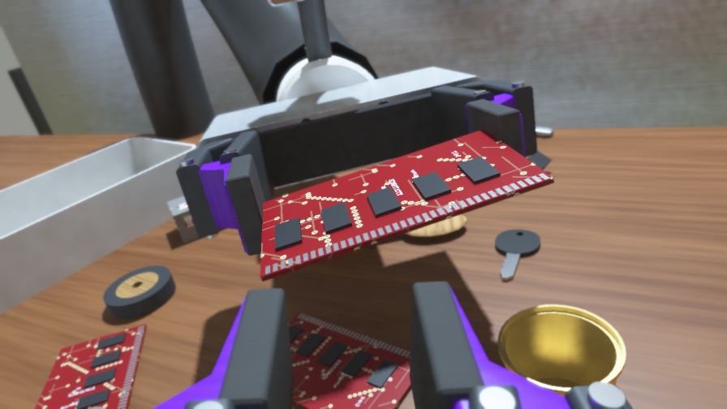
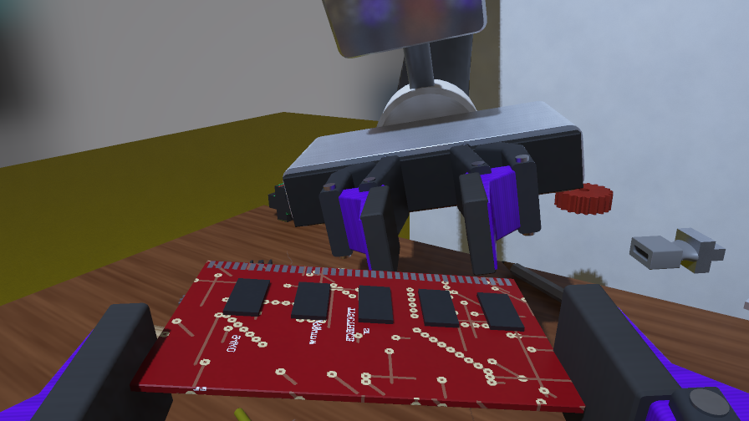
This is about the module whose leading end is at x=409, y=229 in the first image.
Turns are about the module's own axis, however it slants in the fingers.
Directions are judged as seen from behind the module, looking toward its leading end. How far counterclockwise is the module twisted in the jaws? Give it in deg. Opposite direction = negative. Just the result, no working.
-6
